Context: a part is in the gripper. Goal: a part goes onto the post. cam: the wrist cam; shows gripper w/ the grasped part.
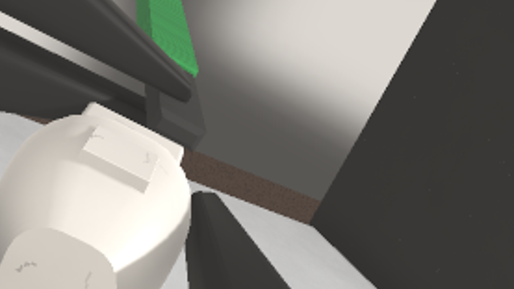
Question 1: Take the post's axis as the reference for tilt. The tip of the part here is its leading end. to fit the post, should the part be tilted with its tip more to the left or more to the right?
left
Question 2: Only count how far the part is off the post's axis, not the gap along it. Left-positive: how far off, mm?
9 mm
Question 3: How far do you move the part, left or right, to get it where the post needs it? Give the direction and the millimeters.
9 mm right
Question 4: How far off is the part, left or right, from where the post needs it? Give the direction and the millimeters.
9 mm left
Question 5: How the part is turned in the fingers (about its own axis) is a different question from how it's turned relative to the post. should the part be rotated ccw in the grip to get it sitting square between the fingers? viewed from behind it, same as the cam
yes
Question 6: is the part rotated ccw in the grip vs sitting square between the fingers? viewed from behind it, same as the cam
no
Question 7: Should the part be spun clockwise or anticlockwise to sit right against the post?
clockwise
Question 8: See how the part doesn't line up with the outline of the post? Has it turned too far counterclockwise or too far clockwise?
counterclockwise
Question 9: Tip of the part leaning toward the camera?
No
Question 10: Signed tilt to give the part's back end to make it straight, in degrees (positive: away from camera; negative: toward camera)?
+4°
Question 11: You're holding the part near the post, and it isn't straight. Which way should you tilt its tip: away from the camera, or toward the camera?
toward
